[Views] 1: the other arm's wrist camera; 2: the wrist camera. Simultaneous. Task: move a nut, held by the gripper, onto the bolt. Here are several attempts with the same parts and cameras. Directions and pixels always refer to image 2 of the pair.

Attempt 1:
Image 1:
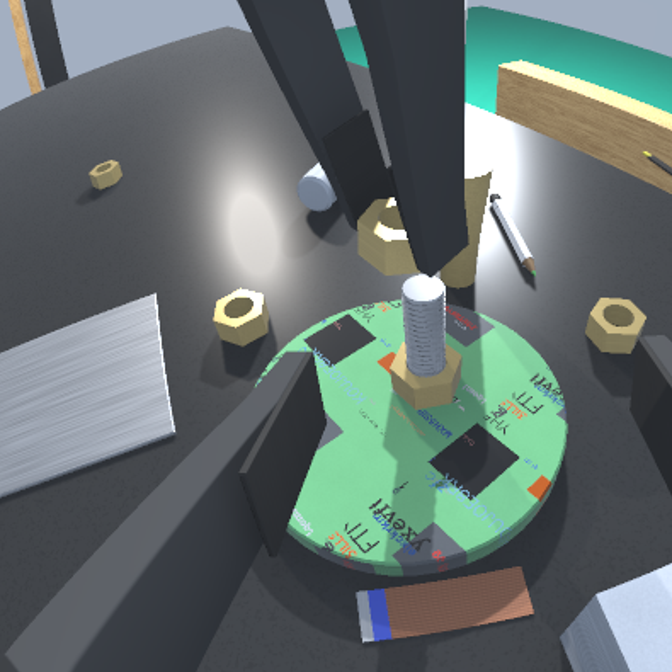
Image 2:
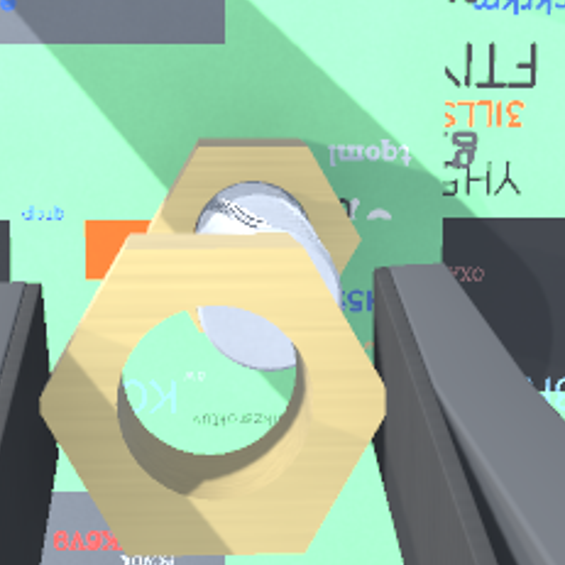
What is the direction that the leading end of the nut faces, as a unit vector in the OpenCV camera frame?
[-0.03, -0.06, 1.00]

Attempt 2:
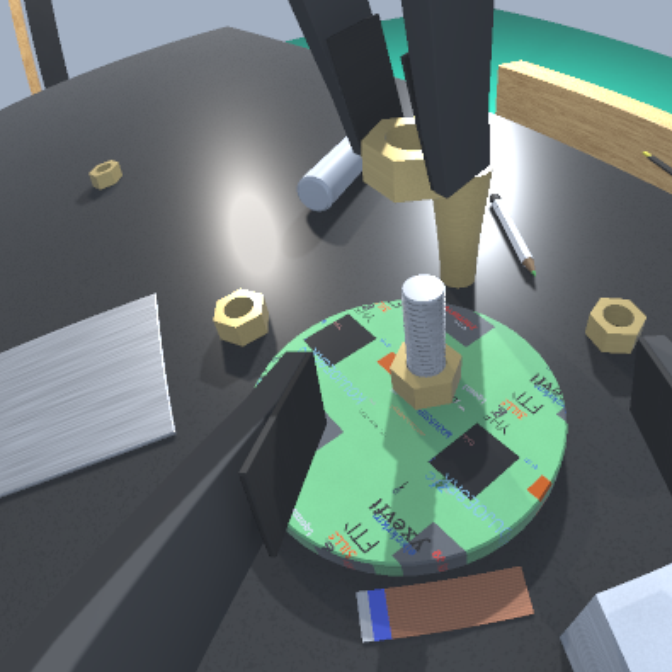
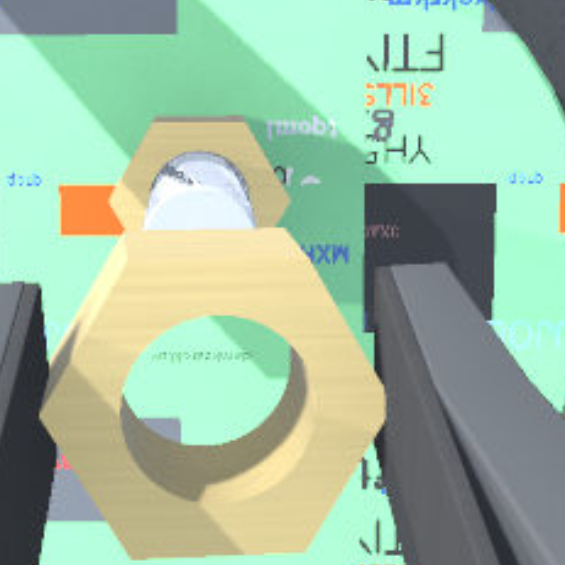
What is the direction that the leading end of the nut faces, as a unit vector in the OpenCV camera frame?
[-0.09, -0.15, 0.98]

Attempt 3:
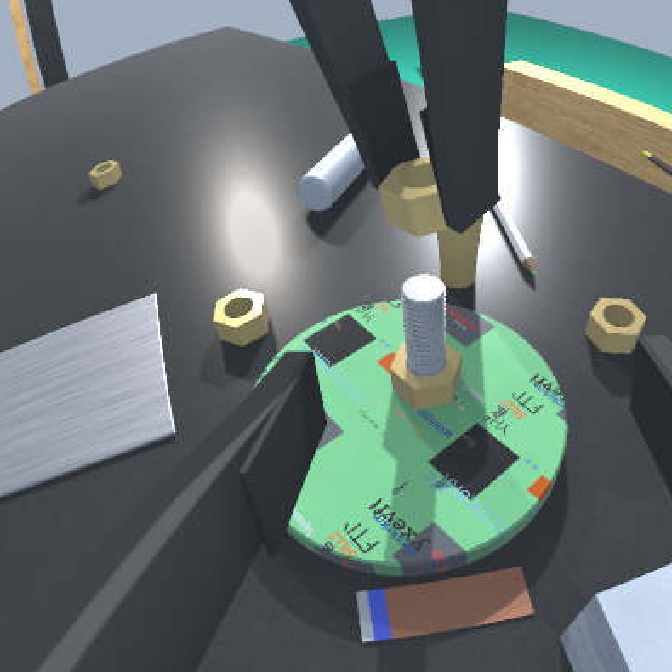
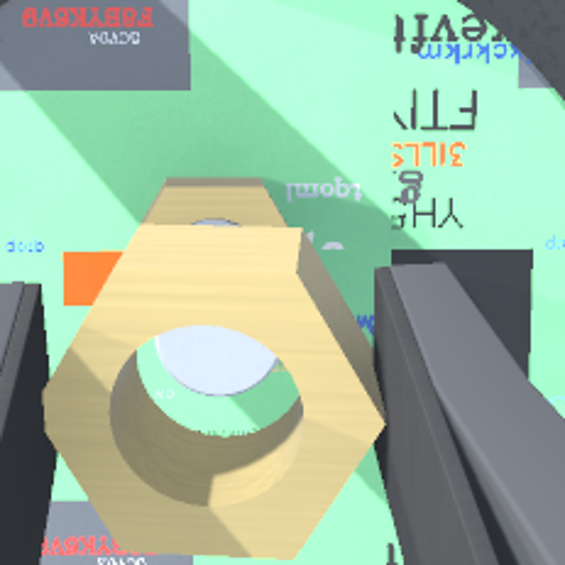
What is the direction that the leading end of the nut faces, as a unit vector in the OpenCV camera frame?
[0.11, -0.24, 0.96]

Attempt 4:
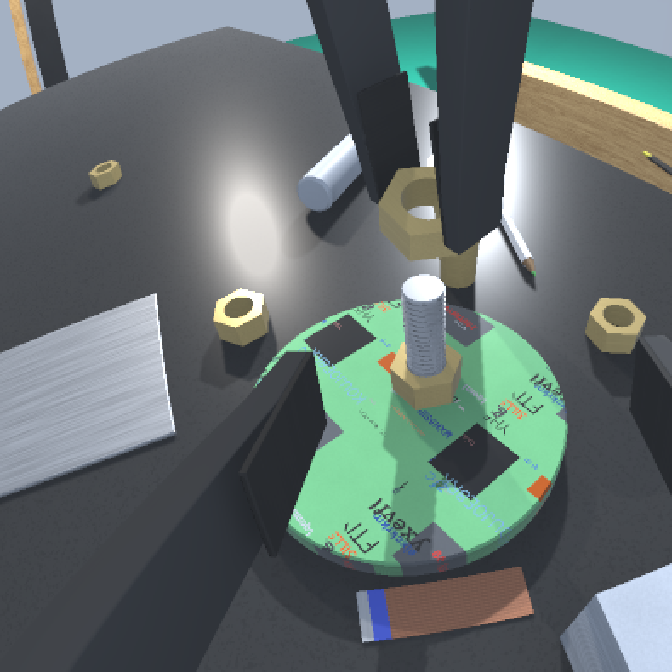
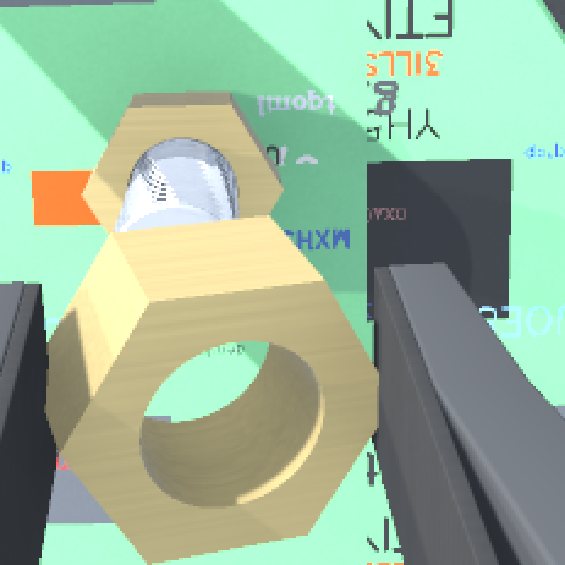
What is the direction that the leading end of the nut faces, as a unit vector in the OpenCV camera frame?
[-0.29, -0.38, 0.88]

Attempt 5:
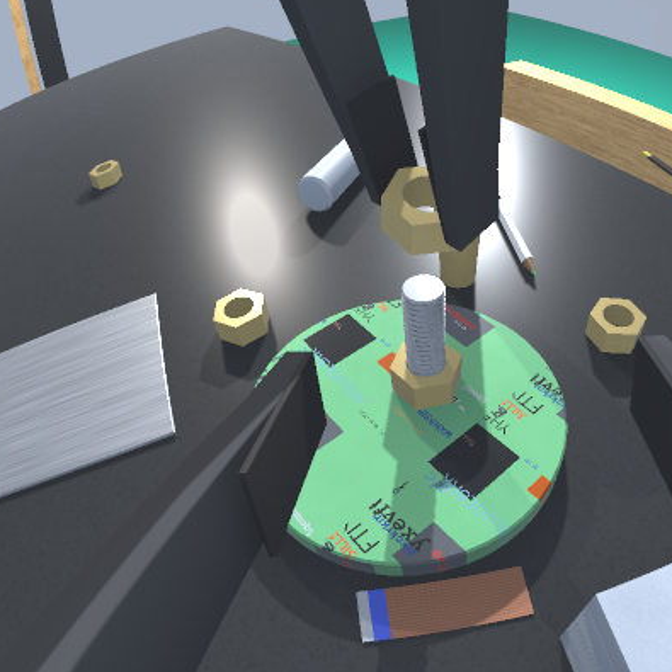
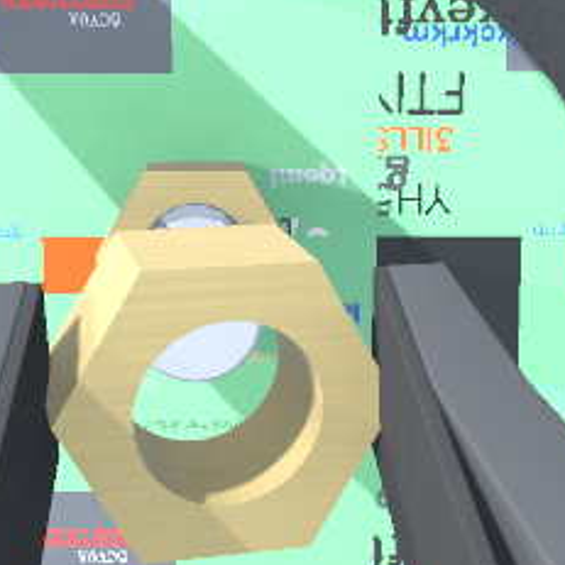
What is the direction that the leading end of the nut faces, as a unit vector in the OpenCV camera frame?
[-0.22, -0.20, 0.95]

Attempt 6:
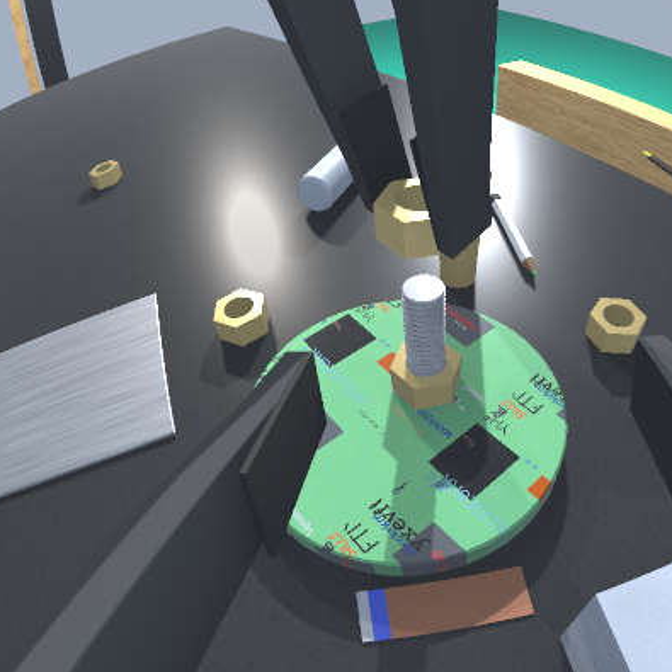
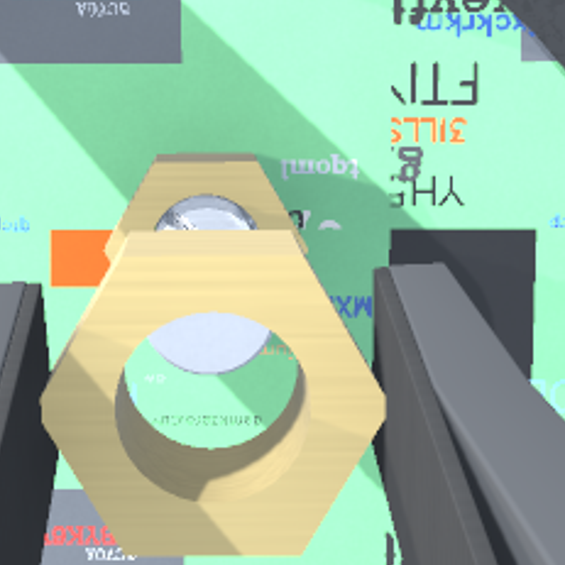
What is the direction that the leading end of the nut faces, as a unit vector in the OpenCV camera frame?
[-0.01, -0.12, 0.99]
